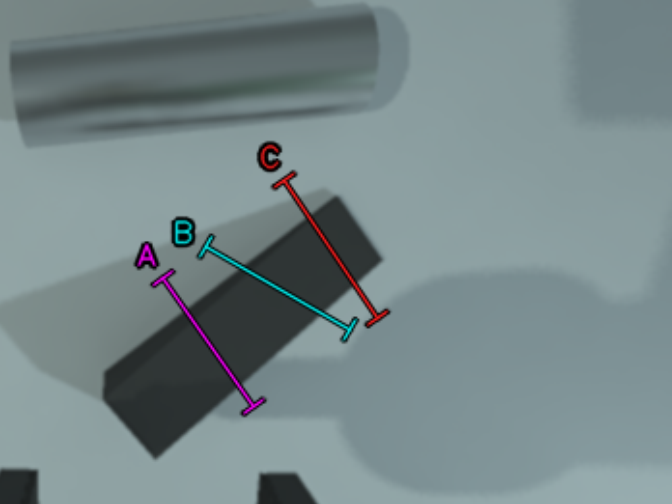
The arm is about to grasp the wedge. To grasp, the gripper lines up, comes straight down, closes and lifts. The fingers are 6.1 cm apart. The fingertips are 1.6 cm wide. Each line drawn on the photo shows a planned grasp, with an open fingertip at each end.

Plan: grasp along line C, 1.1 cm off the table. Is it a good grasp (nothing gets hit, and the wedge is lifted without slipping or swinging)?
No
